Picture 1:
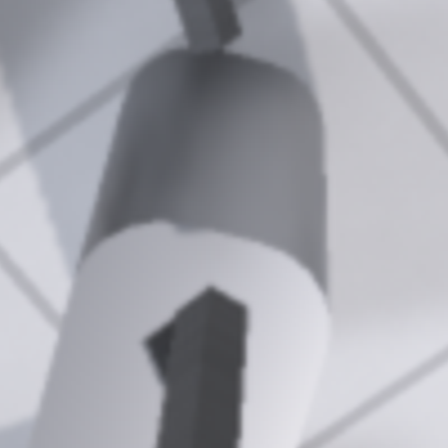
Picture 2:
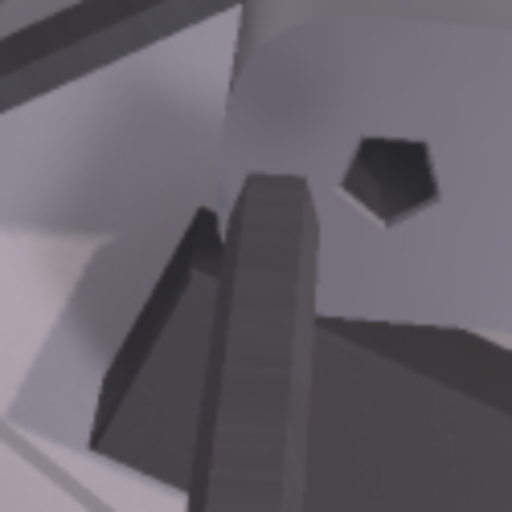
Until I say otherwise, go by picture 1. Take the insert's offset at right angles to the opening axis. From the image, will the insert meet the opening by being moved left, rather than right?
Yes
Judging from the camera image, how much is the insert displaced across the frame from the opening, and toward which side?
2.4 mm toward the right
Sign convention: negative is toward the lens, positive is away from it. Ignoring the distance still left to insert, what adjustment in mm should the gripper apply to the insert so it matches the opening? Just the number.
8.3
